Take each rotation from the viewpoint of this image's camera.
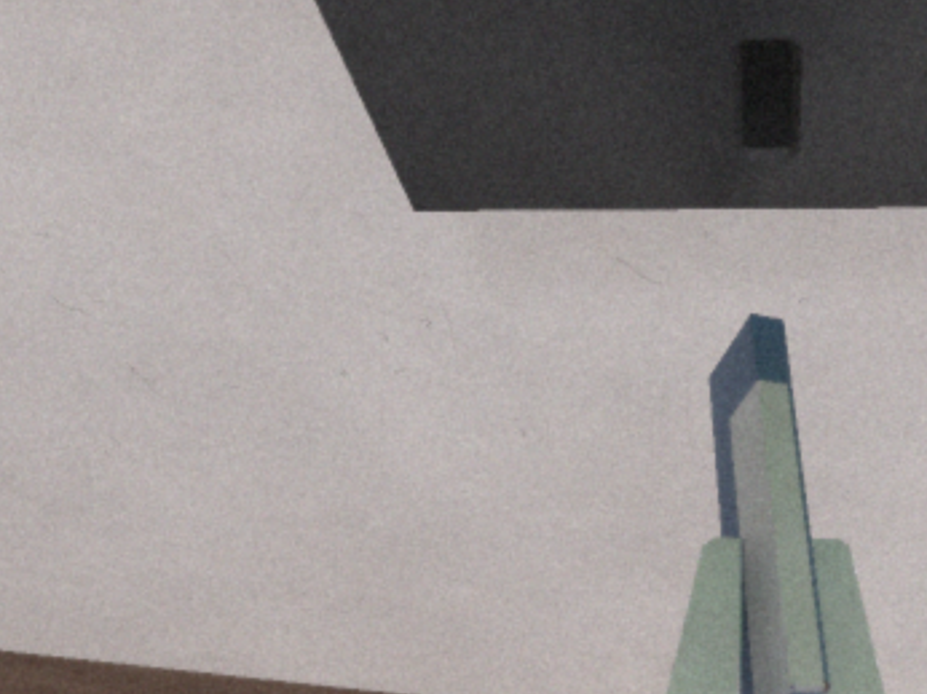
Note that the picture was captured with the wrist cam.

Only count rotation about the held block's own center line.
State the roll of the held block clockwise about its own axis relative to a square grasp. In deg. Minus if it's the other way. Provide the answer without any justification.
+25
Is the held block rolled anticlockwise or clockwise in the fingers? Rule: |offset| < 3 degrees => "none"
Clockwise
